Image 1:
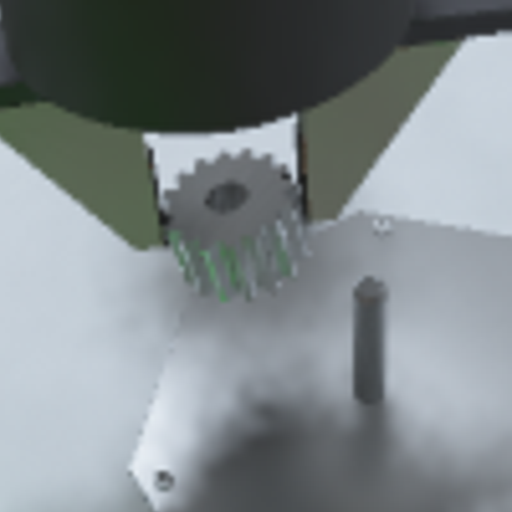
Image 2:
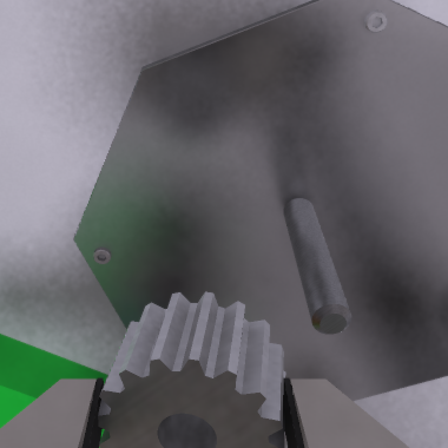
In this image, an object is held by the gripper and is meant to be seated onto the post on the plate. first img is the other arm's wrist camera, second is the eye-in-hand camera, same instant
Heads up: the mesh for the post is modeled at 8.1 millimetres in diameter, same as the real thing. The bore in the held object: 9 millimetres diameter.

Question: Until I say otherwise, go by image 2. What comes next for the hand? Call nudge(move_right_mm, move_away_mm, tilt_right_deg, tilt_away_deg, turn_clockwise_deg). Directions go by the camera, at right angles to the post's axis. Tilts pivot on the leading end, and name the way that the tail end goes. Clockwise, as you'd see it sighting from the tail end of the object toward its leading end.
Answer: nudge(25.3, 9.3, 8, 7, 0)
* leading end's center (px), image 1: x=245, y=250
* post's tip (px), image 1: x=370, y=287
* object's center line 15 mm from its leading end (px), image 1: x=228, y=203
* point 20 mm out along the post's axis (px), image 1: x=370, y=231
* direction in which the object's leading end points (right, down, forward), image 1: [0.17, 0.60, 0.78]
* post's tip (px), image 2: x=333, y=323
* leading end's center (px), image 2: x=202, y=361
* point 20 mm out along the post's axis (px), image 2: x=358, y=405
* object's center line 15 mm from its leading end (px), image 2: x=188, y=427
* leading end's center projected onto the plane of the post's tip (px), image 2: x=201, y=306
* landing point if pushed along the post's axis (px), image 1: x=249, y=290

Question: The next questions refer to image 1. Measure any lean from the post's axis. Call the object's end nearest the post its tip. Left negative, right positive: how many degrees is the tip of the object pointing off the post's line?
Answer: 10°

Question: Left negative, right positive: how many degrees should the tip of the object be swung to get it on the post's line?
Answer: -10°

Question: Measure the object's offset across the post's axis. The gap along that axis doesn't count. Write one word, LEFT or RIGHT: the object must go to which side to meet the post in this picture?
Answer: RIGHT

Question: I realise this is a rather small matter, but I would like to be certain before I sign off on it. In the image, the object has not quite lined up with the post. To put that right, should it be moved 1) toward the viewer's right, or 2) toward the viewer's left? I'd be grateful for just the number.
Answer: 1
